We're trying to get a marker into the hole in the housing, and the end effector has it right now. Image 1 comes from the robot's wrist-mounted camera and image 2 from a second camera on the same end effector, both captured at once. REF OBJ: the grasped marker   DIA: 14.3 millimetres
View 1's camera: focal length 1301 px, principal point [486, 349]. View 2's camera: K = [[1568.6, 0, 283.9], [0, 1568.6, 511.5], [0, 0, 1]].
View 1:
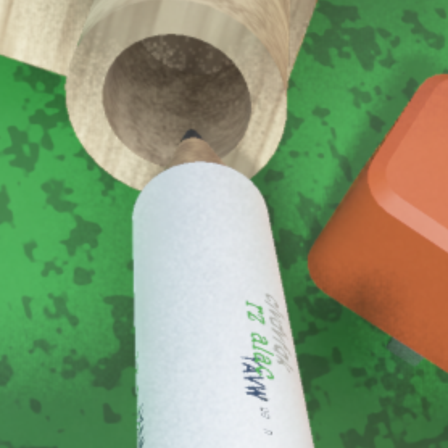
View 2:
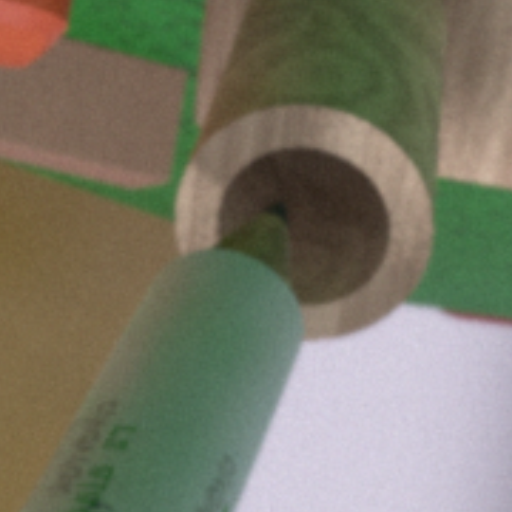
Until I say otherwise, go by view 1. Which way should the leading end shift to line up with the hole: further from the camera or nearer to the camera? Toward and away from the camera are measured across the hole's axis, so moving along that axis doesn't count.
Nearer
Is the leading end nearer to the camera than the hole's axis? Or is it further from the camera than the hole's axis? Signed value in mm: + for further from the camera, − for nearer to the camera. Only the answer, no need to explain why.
+2.9
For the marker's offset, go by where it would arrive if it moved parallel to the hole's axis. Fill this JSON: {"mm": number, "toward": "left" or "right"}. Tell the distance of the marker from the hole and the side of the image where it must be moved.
{"mm": 2.3, "toward": "left"}
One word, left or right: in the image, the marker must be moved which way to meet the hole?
left
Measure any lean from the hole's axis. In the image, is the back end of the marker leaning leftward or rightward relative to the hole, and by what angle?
Rightward, 7°
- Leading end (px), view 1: [191, 134]
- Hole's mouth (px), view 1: [177, 103]
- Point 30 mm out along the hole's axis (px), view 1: [153, 227]
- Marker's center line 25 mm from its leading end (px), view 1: [202, 236]
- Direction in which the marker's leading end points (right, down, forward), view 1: [-0.23, -0.56, 0.79]
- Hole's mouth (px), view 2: [303, 228]
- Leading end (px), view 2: [279, 207]
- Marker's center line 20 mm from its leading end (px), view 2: [229, 310]
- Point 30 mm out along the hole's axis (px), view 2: [269, 388]
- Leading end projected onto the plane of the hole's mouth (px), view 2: [281, 200]
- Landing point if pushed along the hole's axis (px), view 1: [192, 129]
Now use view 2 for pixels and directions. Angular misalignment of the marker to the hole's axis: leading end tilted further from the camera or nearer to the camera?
Nearer
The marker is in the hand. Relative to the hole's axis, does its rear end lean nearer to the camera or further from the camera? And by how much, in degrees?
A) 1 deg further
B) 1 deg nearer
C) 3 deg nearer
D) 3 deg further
D
